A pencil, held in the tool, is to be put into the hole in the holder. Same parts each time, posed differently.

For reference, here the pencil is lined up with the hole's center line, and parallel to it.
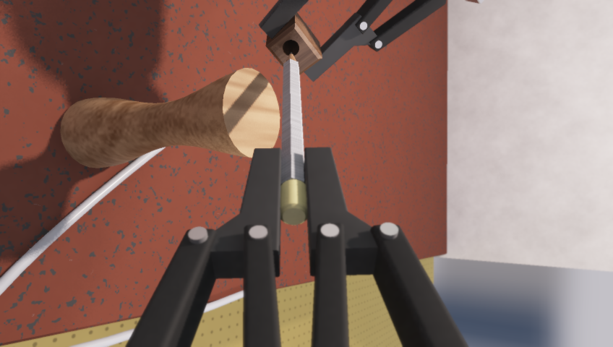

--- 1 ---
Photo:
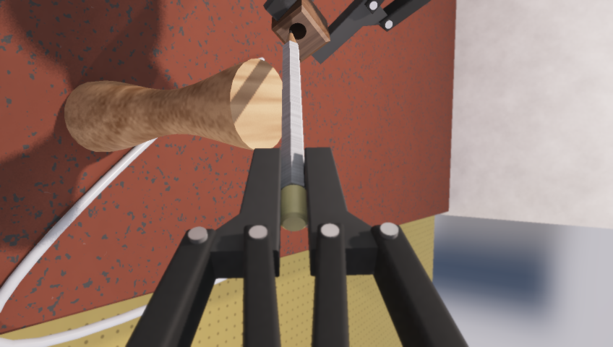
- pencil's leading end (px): (290, 31)
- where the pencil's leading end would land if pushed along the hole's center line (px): (290, 28)
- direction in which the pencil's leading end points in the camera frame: [-0.04, -0.69, 0.72]
